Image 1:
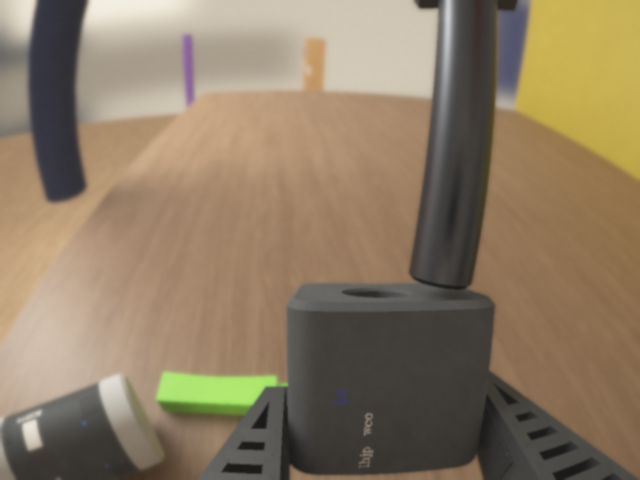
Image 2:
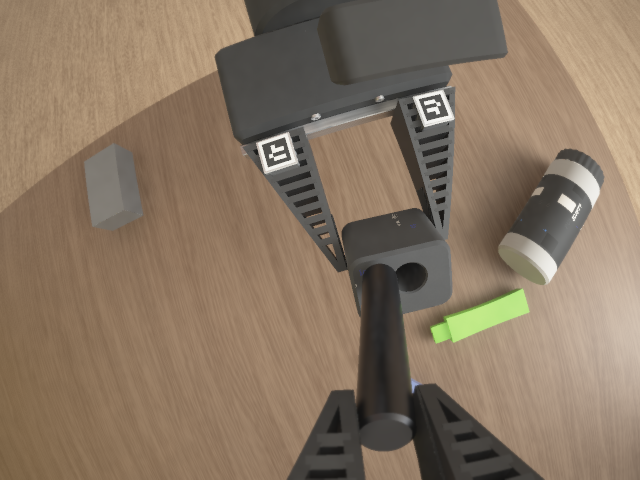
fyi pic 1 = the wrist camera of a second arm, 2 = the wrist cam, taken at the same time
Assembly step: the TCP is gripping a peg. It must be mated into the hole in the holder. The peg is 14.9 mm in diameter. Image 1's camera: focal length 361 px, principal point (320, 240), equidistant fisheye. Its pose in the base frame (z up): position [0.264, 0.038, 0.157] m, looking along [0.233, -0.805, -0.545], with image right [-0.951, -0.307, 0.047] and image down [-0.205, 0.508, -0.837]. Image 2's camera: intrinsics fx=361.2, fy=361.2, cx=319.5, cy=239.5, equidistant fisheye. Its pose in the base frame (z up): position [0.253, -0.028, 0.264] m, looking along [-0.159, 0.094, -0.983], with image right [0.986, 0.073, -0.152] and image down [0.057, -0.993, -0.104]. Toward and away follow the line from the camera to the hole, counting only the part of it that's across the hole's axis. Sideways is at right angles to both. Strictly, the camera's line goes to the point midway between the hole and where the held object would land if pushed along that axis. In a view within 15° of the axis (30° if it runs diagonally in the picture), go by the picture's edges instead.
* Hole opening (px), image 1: (376, 292)
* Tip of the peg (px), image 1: (439, 282)
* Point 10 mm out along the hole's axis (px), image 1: (377, 250)
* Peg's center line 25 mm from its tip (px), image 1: (456, 172)
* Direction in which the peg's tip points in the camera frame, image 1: [-0.14, 0.98, 0.12]
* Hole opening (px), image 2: (409, 278)
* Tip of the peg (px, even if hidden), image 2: (379, 278)
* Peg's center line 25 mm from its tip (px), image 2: (381, 308)
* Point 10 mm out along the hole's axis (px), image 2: (415, 290)
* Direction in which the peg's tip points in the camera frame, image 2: [0.12, -0.35, 0.93]
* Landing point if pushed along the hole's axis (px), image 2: (378, 274)
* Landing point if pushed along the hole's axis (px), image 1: (438, 295)

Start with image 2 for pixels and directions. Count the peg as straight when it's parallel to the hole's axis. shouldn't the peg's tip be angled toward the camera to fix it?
yes

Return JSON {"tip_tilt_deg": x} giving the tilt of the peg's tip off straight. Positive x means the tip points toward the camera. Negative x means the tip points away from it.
{"tip_tilt_deg": -8}

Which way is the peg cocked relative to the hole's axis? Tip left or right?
Right

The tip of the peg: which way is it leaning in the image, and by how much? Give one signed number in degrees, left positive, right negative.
-6°

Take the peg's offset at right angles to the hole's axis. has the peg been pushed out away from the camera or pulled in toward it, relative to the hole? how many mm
pulled in toward the camera, 8 mm

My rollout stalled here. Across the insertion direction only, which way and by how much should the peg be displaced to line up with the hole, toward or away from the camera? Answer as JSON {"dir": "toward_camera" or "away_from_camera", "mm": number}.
{"dir": "away_from_camera", "mm": 8}

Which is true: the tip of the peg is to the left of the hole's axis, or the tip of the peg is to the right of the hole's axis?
Left

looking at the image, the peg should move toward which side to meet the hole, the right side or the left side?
the right side

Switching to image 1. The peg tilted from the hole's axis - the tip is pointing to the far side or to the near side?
Far side

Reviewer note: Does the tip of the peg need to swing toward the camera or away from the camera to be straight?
The tip needs to swing 5° toward the camera.
